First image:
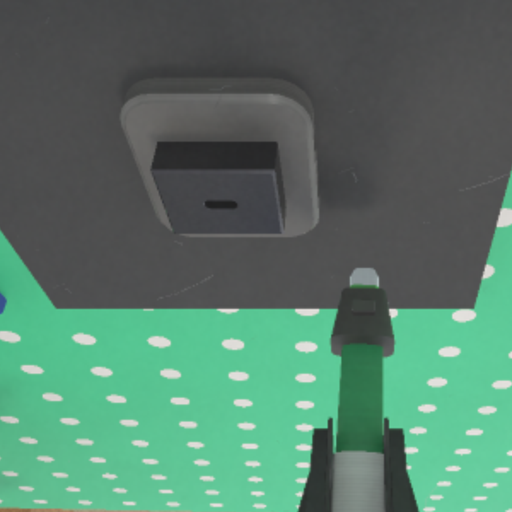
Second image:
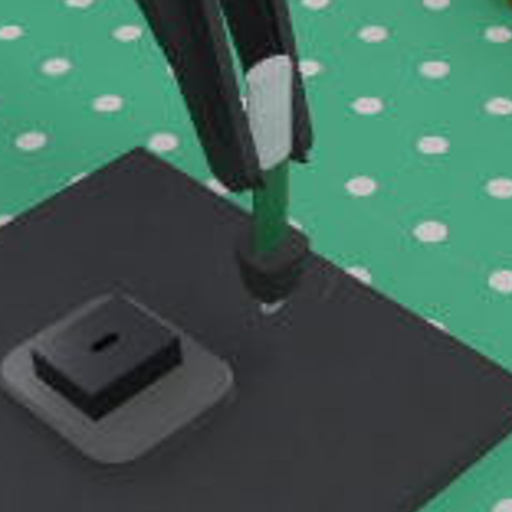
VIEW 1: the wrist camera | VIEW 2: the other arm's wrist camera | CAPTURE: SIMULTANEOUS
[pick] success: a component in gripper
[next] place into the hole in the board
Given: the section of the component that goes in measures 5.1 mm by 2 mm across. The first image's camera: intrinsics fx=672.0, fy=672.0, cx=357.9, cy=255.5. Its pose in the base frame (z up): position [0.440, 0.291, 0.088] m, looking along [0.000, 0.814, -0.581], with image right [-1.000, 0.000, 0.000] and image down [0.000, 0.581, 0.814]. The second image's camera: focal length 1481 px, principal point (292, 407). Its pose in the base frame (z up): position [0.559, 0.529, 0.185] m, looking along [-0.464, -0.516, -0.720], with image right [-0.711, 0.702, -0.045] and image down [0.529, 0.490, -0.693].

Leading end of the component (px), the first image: (364, 270)
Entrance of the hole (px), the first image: (220, 205)
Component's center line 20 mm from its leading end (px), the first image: (361, 375)
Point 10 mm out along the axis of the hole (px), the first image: (213, 255)
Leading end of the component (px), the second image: (272, 307)
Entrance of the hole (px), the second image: (104, 341)
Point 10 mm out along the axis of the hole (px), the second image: (96, 297)
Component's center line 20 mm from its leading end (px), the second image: (270, 220)
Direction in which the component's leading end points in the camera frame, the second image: [0.00, 0.63, 0.78]
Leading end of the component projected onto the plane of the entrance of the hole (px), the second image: (273, 315)
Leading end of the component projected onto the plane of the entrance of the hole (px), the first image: (364, 261)
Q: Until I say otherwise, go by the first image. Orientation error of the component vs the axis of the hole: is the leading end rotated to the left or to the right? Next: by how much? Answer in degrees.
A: 1° right
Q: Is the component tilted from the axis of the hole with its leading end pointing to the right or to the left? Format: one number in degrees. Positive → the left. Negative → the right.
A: -1
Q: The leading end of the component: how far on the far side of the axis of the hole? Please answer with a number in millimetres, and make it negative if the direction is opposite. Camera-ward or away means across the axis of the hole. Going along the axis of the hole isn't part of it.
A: +13.2
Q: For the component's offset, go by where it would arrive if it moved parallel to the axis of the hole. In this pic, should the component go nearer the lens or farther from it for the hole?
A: Nearer
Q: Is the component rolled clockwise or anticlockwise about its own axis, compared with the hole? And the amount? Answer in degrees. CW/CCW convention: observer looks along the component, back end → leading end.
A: 0°
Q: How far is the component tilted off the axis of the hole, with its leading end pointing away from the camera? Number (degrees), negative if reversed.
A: -5
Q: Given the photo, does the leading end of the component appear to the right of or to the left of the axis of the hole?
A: Right
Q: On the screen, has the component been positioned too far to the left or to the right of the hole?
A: It has been positioned too far to the right.
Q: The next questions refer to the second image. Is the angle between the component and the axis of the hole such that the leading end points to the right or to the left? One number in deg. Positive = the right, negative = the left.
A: -2
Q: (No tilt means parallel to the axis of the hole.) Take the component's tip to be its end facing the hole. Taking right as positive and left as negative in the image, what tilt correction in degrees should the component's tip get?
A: 2°
